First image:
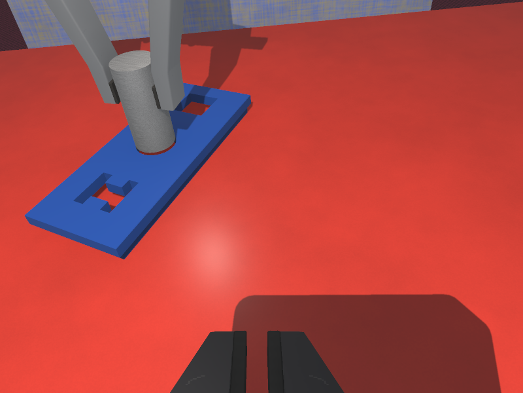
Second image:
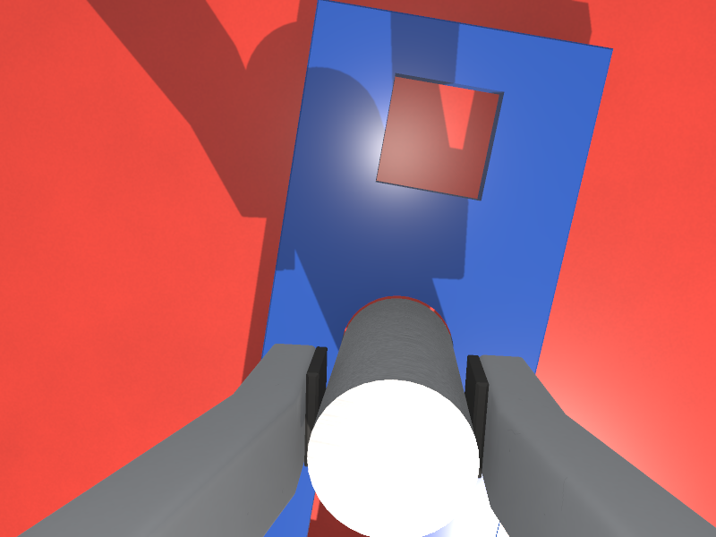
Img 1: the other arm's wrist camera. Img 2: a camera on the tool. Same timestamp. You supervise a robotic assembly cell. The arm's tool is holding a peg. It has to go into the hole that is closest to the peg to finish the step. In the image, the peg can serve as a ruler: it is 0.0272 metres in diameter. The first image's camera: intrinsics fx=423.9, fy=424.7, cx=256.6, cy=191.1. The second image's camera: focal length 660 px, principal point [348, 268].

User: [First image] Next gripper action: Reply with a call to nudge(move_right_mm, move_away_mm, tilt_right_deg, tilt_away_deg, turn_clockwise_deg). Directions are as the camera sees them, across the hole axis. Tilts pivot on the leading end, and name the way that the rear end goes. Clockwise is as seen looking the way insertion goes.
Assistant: nudge(0.0, 0.0, 1, 0, 0)
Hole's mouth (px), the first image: [156, 142]
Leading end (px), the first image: [155, 140]
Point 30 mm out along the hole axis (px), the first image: [145, 104]
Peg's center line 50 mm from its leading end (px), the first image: [135, 72]
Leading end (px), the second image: [396, 352]
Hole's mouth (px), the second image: [396, 350]
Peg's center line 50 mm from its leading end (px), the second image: [393, 440]
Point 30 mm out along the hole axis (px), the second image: [397, 394]
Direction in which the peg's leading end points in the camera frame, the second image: [0.08, -0.17, 0.98]
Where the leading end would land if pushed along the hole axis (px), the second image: [396, 350]
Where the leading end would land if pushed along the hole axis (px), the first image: [156, 142]
